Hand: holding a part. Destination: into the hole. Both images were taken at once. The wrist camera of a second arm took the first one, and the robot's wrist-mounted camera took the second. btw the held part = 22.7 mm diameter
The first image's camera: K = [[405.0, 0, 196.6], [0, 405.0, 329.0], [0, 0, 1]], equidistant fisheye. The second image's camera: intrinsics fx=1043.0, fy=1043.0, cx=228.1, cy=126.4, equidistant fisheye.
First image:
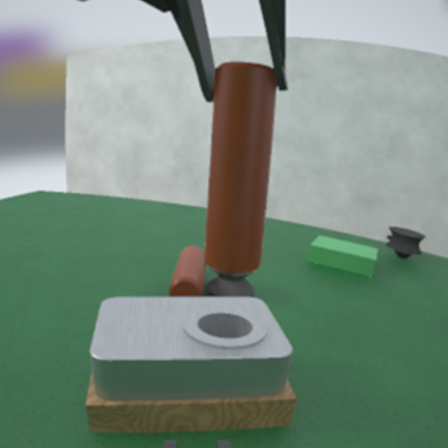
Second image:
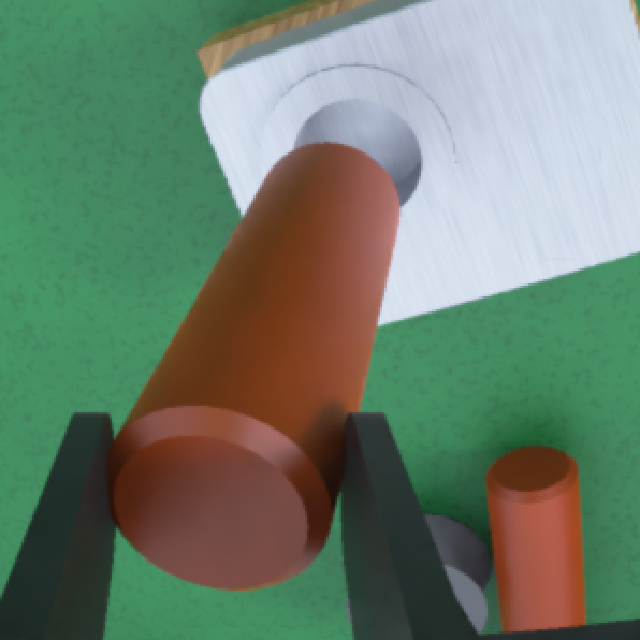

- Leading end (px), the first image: [231, 266]
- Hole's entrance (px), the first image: [225, 324]
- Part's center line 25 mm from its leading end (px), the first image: [236, 205]
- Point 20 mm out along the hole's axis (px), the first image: [229, 282]
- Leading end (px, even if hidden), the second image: [330, 205]
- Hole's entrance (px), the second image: [356, 162]
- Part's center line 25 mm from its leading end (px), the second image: [305, 273]
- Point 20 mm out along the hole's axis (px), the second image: [342, 202]
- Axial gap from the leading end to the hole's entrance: 28 mm
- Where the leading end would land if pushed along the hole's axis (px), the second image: [351, 149]
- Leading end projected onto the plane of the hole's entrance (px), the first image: [226, 327]
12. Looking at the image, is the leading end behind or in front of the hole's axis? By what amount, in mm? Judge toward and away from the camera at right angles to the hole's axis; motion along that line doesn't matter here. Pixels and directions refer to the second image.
2 mm in front
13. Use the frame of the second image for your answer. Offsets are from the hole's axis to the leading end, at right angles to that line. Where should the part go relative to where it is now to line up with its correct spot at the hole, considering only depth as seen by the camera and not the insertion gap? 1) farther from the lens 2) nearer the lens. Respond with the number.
1
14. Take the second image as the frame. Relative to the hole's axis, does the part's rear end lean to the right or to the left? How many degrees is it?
0°
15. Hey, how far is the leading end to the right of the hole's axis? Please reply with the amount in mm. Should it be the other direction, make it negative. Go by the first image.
+1
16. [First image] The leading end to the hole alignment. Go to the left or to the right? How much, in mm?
1 mm left
